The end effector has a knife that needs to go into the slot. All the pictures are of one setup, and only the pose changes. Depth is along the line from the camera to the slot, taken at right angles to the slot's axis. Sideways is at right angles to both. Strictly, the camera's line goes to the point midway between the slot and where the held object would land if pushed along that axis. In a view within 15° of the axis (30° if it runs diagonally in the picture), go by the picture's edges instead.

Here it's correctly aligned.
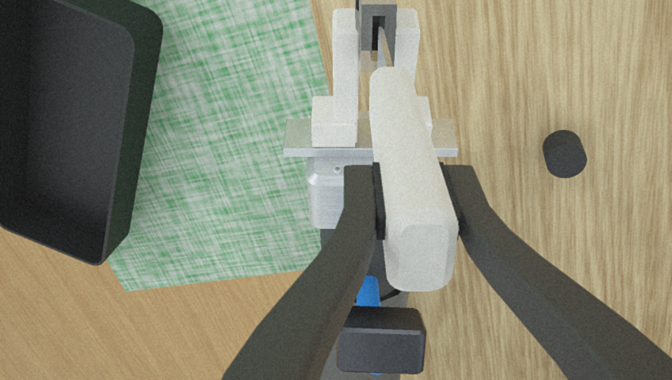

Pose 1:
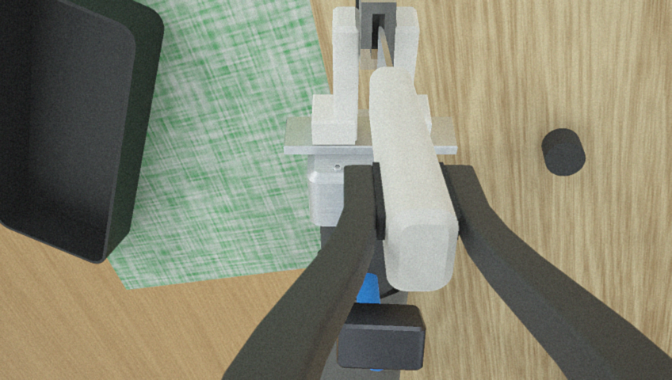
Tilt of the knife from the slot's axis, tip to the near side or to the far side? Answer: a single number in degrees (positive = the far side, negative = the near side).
0.0

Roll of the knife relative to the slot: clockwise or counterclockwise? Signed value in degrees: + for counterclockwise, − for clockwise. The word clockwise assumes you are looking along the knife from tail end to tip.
0.0

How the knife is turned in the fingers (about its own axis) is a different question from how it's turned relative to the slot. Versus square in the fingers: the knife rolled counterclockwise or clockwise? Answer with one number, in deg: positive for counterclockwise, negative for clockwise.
0.0

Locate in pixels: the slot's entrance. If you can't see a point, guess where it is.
[377, 37]

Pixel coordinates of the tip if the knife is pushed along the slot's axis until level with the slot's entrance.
[377, 37]

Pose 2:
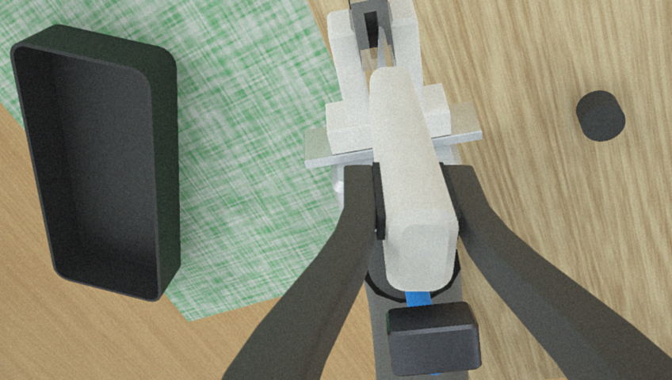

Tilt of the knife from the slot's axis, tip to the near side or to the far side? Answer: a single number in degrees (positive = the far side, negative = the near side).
0.0

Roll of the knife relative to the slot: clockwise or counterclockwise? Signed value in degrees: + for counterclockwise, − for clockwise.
-10.9

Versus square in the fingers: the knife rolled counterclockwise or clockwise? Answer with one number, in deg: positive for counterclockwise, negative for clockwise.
0.0

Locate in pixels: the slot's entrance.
[373, 35]

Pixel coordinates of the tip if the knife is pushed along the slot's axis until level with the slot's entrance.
[378, 42]

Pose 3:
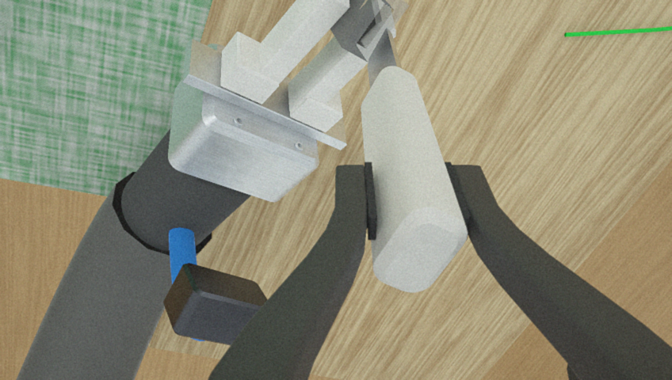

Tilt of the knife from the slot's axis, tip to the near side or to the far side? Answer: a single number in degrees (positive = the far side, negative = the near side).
18.3

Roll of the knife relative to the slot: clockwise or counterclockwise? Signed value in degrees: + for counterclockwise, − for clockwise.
6.9

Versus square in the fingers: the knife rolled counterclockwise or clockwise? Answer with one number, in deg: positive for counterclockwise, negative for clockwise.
-27.8

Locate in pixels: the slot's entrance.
[375, 26]

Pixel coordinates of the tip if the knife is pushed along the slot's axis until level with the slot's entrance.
[374, 39]

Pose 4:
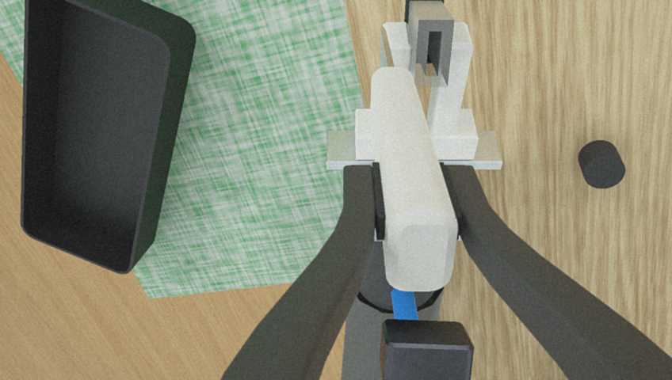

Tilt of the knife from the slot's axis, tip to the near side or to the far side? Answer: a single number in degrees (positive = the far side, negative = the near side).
0.2

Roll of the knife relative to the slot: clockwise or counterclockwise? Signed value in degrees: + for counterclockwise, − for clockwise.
0.0

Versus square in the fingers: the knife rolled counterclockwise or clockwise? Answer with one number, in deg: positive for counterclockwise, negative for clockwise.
0.0

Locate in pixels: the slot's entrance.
[433, 54]

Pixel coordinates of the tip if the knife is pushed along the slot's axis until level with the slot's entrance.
[380, 42]

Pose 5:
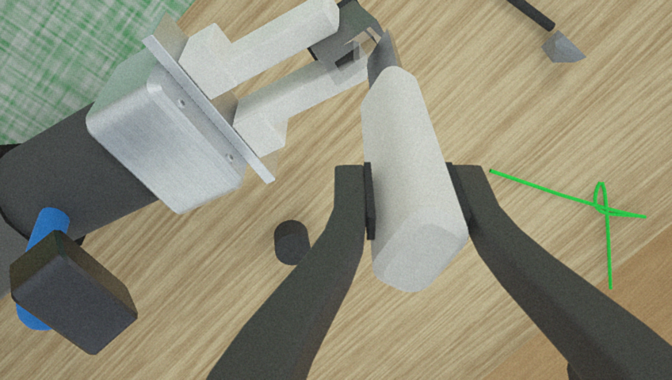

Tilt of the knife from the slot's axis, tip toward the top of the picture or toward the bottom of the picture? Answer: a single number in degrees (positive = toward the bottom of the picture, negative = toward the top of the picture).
1.8

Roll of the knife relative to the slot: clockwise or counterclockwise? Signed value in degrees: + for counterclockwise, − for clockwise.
28.2

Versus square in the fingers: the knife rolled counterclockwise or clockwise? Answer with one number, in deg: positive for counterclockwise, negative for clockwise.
-30.7

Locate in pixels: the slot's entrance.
[356, 54]

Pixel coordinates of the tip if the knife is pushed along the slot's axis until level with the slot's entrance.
[375, 41]

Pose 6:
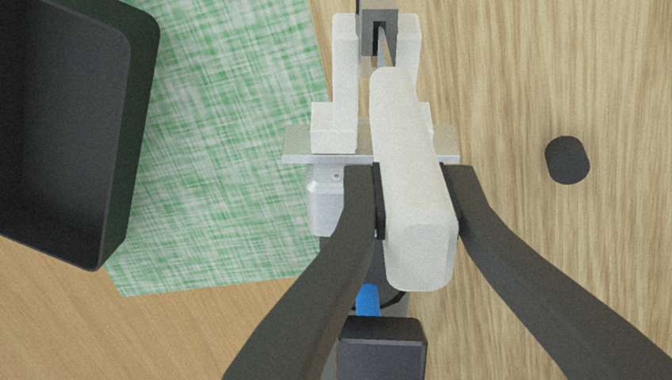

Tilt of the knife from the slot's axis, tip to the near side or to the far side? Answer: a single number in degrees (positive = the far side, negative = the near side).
-0.1

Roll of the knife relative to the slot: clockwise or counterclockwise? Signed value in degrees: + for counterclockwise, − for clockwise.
0.0

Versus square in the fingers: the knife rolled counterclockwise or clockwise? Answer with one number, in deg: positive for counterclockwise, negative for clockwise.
-0.1

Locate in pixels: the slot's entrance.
[378, 44]

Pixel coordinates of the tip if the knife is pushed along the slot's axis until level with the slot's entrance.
[379, 43]

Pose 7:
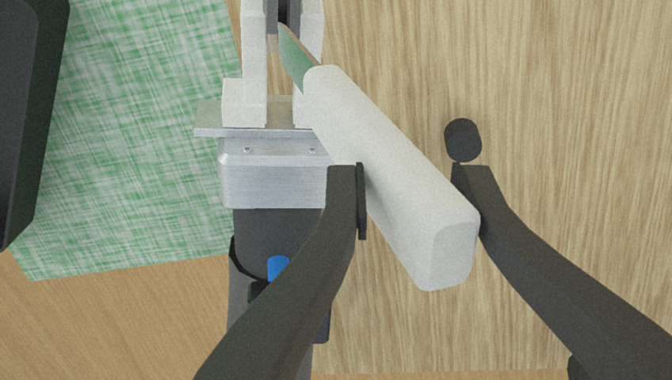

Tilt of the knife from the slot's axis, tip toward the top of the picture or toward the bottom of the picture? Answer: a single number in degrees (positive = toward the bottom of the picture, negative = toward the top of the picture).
-1.1

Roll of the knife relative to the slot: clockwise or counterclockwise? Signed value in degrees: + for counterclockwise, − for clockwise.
4.1

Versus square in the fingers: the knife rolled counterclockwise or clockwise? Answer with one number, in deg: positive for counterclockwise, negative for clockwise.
-0.3

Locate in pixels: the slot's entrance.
[283, 21]

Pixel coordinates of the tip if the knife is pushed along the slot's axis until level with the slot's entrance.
[278, 21]
